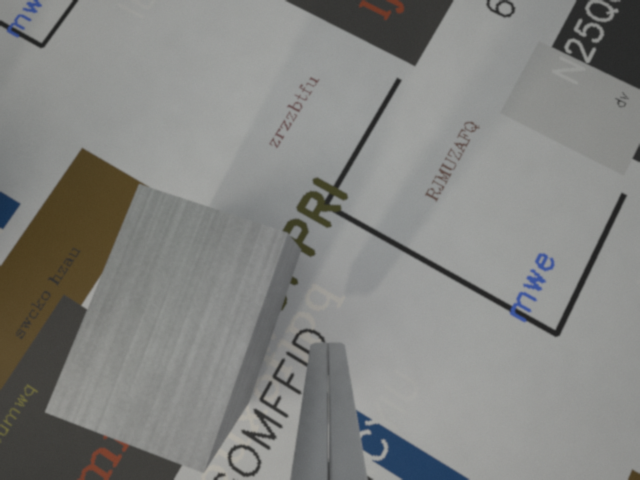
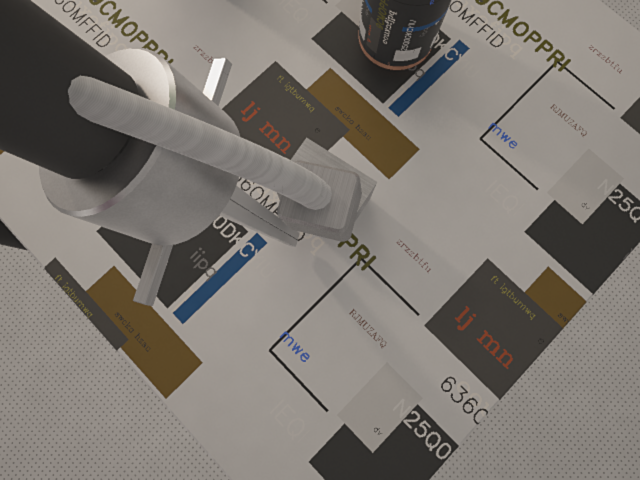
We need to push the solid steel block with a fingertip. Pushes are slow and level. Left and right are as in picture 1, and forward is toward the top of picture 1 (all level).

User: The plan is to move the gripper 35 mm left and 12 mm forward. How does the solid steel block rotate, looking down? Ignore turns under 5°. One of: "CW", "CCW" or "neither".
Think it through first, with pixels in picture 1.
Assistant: The push goes from (327, 348) to (228, 313).
In picture 1, it goes mostly left.
The center of mass is at (203, 311). Projected to the push's height, it's at (215, 308).
The push's line passes through the center of mass.
Pushing left, through the center of mass, slides it with almost no turn.
Answer: neither
